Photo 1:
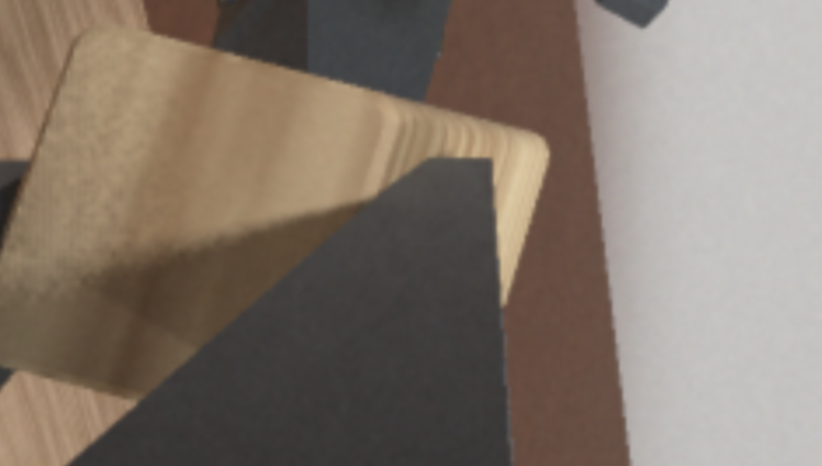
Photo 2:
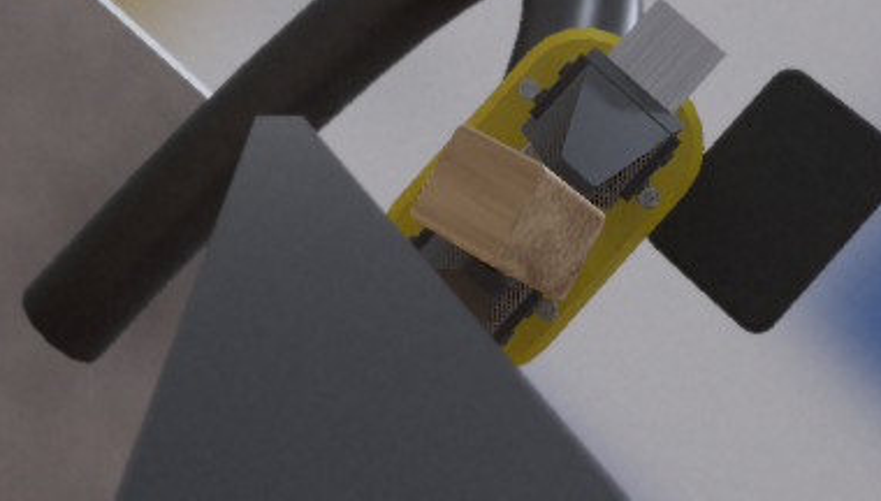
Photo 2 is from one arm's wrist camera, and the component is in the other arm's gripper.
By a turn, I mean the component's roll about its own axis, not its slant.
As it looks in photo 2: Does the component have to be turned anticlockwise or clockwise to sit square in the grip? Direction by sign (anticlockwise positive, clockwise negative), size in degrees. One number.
-14.7
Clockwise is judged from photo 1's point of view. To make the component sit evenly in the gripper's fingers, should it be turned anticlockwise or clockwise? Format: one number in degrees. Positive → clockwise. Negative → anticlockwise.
-14.7
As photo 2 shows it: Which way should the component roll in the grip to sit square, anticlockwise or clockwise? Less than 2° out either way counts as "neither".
clockwise
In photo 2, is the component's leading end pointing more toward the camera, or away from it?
toward
